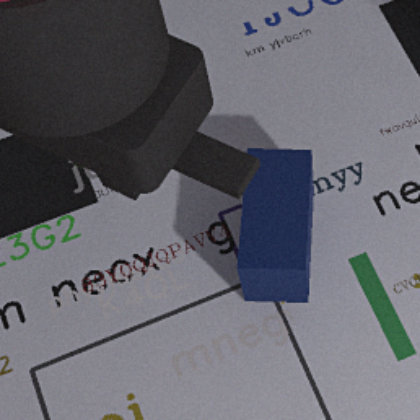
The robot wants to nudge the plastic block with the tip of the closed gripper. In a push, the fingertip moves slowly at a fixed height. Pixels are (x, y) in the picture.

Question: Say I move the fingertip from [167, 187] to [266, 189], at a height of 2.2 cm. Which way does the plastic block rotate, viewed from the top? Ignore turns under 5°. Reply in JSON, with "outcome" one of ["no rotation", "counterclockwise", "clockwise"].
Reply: {"outcome": "clockwise"}
